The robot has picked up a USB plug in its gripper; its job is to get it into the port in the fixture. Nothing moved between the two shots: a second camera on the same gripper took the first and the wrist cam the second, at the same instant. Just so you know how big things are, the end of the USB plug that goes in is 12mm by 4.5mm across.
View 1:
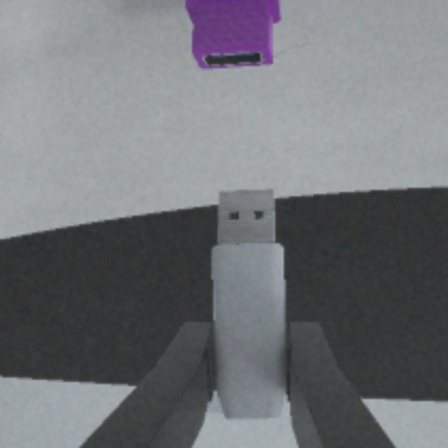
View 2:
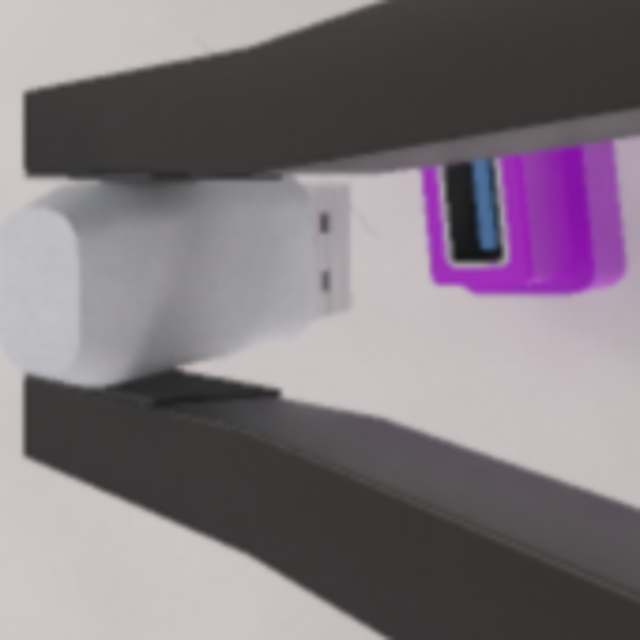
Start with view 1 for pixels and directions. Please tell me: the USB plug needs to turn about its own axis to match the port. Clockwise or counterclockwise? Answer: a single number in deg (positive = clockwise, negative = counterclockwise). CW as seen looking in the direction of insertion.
-5

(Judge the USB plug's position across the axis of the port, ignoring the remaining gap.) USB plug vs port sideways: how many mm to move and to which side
3.2 mm, left

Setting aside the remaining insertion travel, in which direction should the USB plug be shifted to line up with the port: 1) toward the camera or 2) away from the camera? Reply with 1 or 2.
1

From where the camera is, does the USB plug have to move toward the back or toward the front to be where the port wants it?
front

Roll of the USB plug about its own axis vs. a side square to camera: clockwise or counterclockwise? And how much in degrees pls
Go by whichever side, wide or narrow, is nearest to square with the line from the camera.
Counterclockwise, 3°

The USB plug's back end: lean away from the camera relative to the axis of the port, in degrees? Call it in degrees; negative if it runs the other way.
0

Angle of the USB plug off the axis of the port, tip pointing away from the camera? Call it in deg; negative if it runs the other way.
0
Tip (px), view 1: (246, 192)
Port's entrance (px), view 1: (233, 58)
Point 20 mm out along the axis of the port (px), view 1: (232, 138)
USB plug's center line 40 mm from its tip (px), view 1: (251, 375)
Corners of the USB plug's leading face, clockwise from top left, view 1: (218, 190), (274, 188), (274, 193), (220, 195)
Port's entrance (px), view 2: (472, 203)
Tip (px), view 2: (326, 246)
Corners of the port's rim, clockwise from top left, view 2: (439, 146), (493, 142), (505, 262), (451, 263)
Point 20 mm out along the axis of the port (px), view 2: (396, 210)
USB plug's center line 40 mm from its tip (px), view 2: (102, 281)
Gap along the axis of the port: 32.1 mm
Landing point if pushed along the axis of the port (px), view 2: (456, 231)
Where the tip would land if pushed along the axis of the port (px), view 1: (246, 61)
